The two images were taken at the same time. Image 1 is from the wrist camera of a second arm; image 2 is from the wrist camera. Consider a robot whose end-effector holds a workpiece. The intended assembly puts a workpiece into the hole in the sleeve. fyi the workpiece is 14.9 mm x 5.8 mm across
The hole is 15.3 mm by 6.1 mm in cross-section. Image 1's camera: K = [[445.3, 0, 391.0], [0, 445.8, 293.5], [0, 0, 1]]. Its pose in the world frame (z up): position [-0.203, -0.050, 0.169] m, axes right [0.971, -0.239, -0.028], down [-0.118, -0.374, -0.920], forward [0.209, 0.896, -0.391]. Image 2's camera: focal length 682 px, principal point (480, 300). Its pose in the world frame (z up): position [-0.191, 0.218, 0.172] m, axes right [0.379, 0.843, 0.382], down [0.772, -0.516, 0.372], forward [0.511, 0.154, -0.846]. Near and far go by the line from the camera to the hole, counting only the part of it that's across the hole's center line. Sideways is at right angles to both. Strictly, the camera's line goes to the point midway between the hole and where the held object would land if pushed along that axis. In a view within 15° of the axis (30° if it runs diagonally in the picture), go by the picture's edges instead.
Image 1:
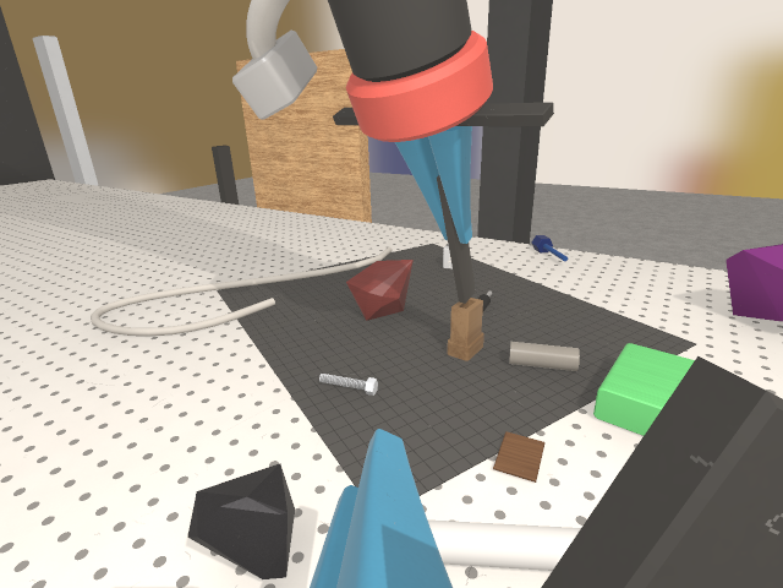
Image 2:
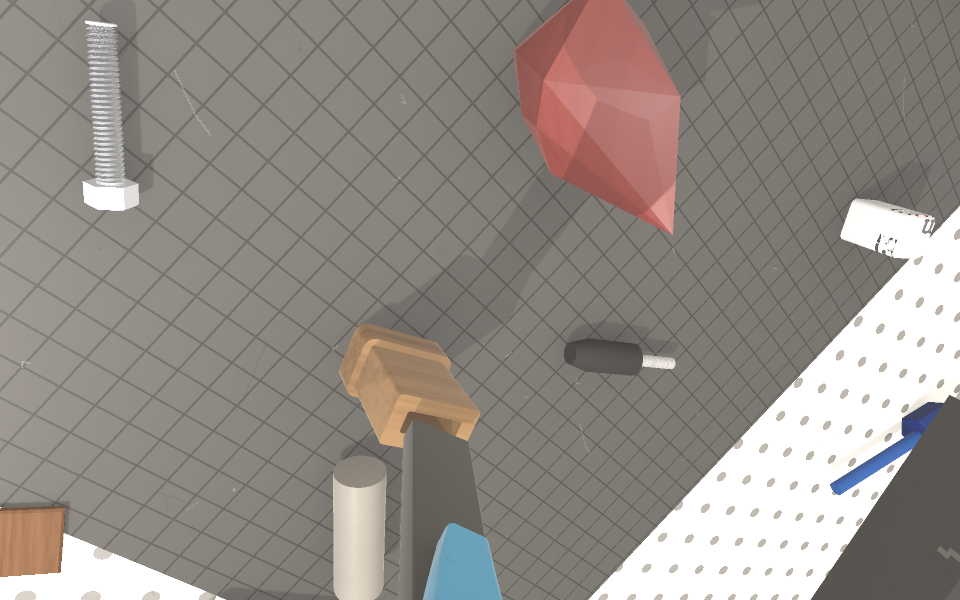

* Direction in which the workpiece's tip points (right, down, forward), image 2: [-0.09, -0.26, 0.96]
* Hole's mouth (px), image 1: (467, 303)
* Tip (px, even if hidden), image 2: (436, 439)
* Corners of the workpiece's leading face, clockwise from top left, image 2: (414, 419), (467, 442), (458, 459), (405, 437)
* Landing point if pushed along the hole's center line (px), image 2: (428, 426)
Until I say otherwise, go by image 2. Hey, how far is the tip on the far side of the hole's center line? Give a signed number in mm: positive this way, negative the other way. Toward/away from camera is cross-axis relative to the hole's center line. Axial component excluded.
-1
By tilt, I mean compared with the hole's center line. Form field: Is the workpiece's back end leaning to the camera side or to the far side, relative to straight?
The back end leans 15° to the camera side.
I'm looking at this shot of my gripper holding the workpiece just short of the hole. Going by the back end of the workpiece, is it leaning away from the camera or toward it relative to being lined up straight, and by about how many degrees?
Toward the camera, 15°
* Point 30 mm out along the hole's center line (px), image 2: (477, 503)
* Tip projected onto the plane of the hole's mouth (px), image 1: (466, 304)
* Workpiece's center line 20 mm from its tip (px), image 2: (439, 483)
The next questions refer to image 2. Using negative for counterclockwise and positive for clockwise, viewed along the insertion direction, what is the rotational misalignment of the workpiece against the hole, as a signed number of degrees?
+3°
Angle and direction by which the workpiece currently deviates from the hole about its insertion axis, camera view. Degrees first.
3° clockwise
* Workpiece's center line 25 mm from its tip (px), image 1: (462, 268)
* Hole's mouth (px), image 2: (431, 427)
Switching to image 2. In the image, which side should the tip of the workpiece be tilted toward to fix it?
Left
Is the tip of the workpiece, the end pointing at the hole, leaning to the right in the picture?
Yes
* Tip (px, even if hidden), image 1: (467, 296)
